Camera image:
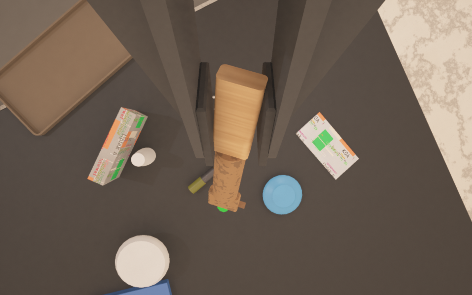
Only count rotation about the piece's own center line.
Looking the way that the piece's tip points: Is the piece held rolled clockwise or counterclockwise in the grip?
clockwise

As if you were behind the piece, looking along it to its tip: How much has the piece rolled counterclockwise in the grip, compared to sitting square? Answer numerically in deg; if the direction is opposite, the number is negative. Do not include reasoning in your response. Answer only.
-17
